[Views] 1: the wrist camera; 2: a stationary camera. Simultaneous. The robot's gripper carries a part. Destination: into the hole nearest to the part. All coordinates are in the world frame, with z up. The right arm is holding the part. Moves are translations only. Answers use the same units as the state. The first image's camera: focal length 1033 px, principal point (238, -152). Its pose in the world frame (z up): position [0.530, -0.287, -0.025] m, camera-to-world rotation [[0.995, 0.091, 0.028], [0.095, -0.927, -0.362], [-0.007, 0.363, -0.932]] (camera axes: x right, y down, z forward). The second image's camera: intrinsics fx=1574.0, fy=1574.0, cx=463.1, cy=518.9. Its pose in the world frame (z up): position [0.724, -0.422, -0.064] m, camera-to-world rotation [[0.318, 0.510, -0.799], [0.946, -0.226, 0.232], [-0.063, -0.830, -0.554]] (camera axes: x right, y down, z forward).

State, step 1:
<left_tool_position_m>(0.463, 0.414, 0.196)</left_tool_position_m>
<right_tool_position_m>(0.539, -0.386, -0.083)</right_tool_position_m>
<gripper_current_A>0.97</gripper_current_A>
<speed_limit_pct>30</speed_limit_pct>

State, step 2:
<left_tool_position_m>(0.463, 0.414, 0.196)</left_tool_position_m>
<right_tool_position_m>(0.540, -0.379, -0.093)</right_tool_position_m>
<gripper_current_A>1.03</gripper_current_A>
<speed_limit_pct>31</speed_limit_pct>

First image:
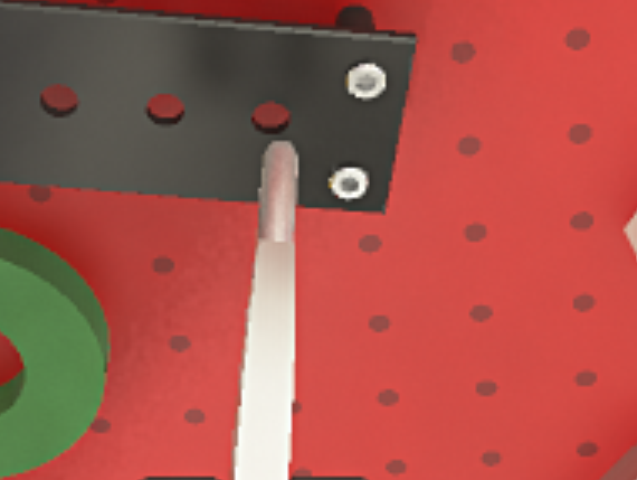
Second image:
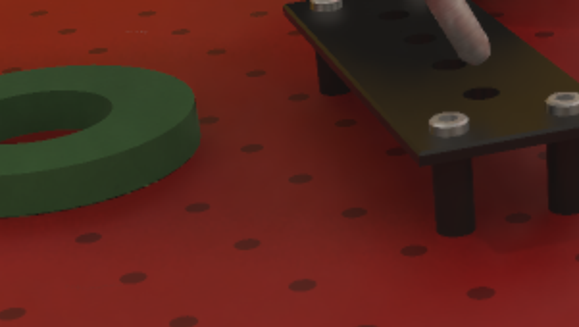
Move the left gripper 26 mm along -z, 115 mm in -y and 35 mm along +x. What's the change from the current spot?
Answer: (0.035, -0.115, -0.026)
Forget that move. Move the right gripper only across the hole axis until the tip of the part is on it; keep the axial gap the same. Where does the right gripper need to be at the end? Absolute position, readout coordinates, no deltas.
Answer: (0.539, -0.379, -0.093)
